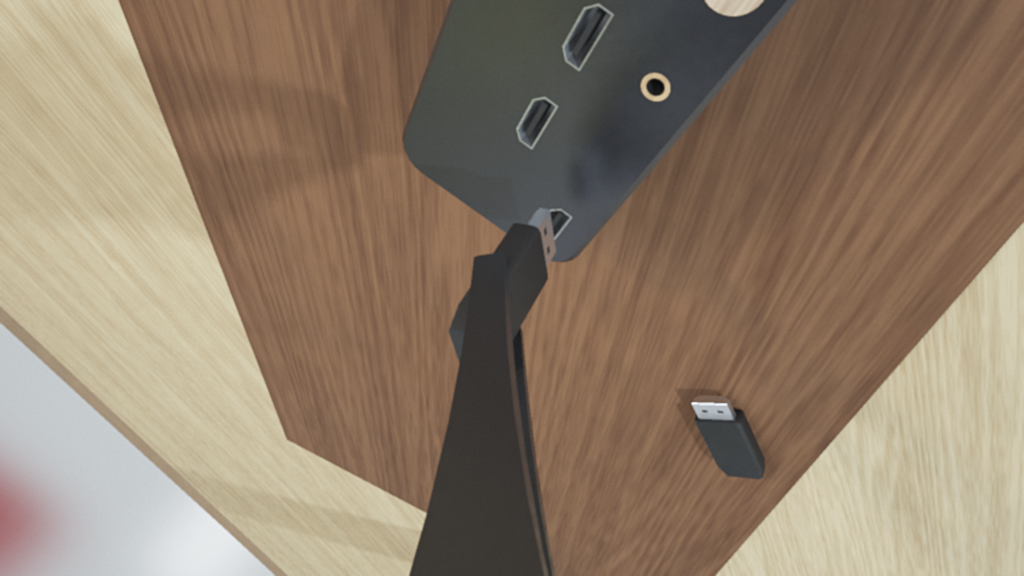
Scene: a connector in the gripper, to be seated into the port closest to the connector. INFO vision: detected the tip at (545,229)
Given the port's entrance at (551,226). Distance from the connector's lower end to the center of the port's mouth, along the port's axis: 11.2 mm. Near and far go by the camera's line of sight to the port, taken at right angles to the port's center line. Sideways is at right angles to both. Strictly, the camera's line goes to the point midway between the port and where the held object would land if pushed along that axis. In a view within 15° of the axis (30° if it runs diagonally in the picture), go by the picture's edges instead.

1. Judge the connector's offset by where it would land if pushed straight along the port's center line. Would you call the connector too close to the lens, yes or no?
Yes
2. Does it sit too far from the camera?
No.
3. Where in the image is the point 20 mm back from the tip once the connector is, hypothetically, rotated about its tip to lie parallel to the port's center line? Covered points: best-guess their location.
(510,279)
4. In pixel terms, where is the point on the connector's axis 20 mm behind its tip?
(512,281)
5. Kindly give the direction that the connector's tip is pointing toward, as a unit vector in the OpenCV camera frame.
[0.42, -0.68, 0.60]
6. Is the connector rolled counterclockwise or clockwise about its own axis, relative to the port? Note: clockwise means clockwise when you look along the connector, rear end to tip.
counterclockwise
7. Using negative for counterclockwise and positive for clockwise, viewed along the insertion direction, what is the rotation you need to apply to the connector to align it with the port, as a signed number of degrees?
+34°
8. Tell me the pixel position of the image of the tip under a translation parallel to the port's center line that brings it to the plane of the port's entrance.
(562,204)
